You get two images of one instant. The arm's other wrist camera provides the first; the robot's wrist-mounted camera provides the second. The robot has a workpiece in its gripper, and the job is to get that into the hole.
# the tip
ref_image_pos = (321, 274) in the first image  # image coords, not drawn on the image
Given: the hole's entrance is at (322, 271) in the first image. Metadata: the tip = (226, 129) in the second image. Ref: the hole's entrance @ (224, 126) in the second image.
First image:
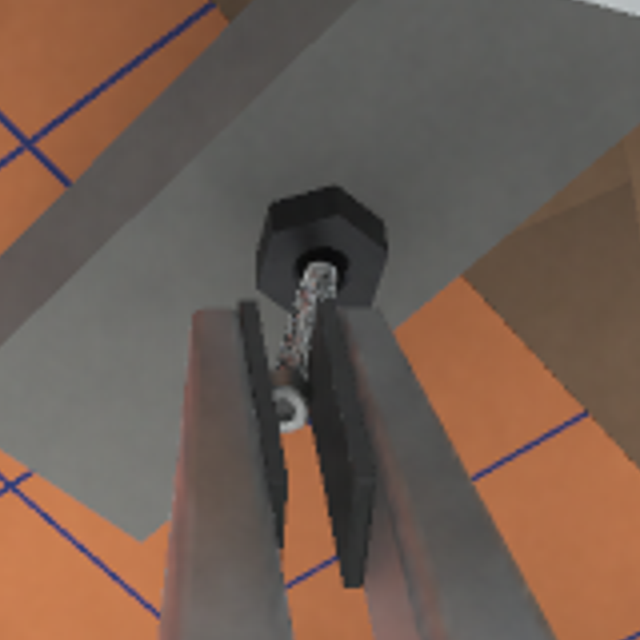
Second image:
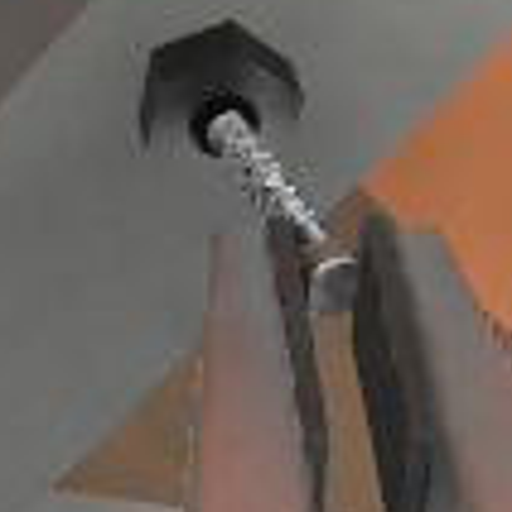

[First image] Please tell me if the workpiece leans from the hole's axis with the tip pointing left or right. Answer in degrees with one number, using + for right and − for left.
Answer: 11

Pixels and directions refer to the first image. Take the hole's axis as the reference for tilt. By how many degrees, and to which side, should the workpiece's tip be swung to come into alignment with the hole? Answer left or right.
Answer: 11 degrees, left

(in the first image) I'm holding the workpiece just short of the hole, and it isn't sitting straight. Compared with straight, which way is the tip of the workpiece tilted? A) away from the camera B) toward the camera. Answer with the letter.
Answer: A

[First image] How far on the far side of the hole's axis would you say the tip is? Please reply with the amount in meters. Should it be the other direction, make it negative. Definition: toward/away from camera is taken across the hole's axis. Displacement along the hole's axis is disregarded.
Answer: 0.0000
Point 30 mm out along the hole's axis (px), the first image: (342, 493)
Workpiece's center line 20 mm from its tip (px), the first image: (282, 406)
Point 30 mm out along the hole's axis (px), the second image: (297, 374)
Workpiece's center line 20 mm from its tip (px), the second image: (334, 283)
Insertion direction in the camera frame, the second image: [-0.08, -0.56, 0.82]
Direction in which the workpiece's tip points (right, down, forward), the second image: [-0.29, -0.55, 0.78]
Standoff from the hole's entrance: 0.0004 m
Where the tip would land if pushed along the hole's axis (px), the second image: (225, 126)
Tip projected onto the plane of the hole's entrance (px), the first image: (321, 271)

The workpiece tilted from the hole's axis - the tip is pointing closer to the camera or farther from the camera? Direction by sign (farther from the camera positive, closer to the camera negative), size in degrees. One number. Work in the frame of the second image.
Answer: -4

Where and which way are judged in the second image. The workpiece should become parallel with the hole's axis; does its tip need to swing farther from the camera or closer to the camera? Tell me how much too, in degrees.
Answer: Farther, 4°
